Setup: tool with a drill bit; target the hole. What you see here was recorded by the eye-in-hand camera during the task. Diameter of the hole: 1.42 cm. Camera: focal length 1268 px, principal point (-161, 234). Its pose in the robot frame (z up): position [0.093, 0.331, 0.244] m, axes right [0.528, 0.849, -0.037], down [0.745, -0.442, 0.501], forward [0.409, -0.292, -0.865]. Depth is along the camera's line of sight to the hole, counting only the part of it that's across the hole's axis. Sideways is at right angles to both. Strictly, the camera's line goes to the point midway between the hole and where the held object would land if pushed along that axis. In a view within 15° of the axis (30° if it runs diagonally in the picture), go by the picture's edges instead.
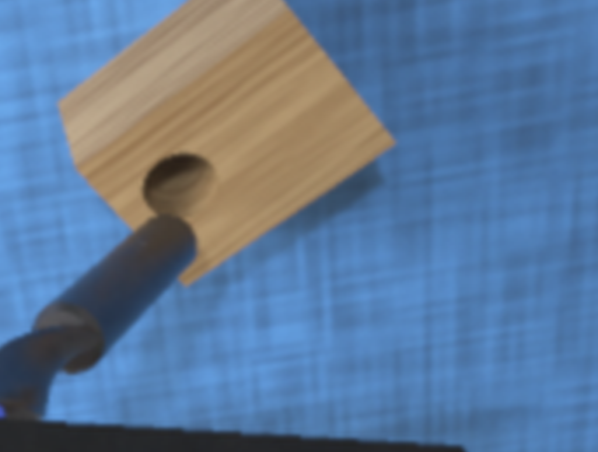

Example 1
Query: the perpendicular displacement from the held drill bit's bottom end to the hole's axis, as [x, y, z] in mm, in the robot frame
[3.1, 5.1, 0.0]
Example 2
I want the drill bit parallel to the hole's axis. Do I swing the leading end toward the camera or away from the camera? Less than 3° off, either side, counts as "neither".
Toward
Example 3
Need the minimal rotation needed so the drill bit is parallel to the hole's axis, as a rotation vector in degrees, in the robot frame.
[-18, 24, 0]
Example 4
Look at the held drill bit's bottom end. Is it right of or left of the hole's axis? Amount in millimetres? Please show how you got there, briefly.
Leading end at (168, 242), hole at (180, 186)
Gap along the axis ≈ 20.8 mm
Pushed straight in, it lands at (148, 186)
Its miss has a component of 29.8 px left
Scale that way ≈ 5.47 px/mm
Offset = 29.8 / 5.47 = 5.4 mm
Answer: Left, 5.4 mm
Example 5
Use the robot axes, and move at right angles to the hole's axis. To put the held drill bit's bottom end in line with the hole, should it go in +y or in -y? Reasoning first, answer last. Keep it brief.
Move right ≈ 5.5 mm, along [0.11, 0.99, 0.00]
Move away from the camera ≈ 2.5 mm, along [0.99, -0.11, 0.00]
y: 5.5 × 0.99 + 2.5 × -0.11 = 5.2 mm
Answer: +y
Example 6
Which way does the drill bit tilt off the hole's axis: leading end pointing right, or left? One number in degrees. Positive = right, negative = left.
+20
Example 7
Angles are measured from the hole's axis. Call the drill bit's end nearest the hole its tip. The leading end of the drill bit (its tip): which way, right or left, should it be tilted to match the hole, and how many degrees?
Left, 20°
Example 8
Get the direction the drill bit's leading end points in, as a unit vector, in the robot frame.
[0.40, 0.30, -0.86]
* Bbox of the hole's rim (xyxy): [142, 152, 218, 219]
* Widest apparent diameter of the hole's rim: 78 px
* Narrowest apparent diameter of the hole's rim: 64 px
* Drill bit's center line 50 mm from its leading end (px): (68, 337)
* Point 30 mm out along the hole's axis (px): (215, 270)
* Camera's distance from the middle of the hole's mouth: 24.7 cm
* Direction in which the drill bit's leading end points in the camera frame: [0.50, -0.27, 0.82]
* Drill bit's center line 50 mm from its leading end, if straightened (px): (236, 422)
